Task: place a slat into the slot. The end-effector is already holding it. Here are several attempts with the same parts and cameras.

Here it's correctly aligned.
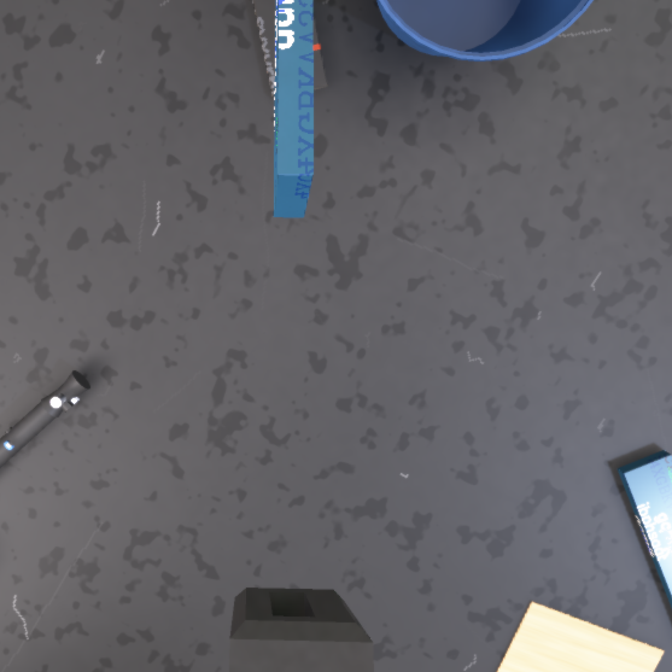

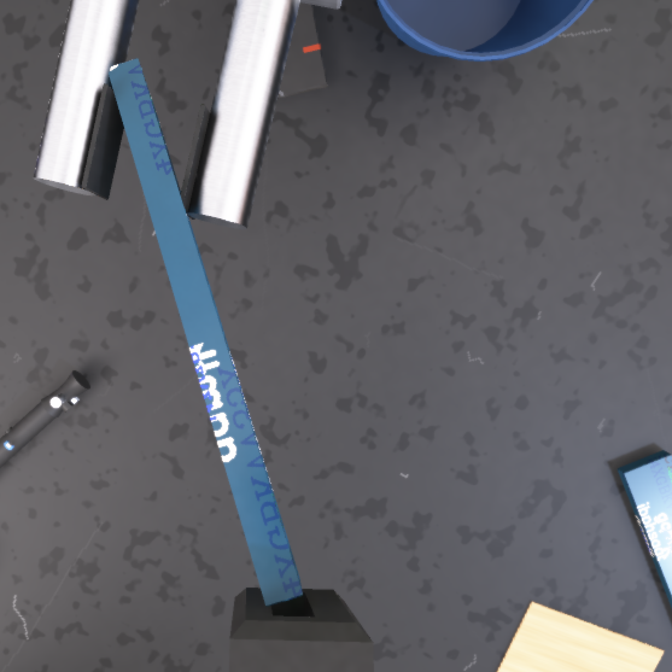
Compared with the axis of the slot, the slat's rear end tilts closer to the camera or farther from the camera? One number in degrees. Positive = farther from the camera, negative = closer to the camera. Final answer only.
1
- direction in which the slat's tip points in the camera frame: [0.29, 0.93, -0.21]

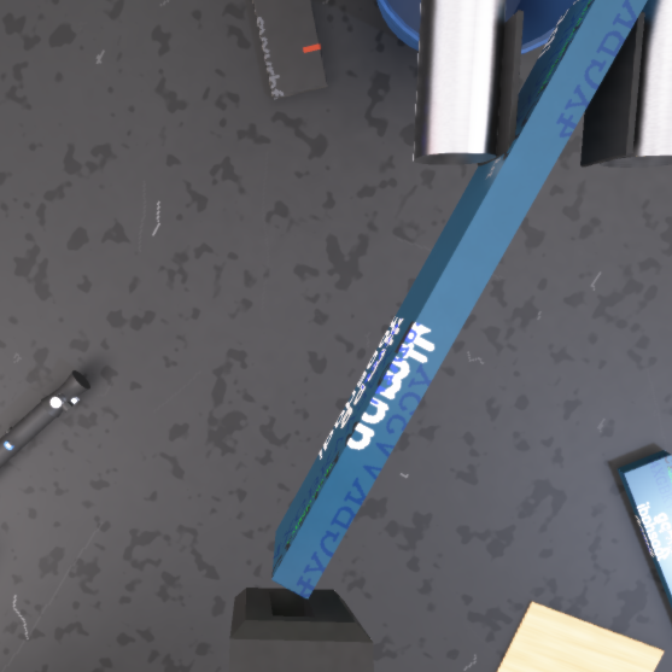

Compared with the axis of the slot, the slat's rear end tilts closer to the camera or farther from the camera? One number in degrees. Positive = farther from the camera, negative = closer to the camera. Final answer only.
-15
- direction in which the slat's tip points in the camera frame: [-0.47, 0.88, 0.11]
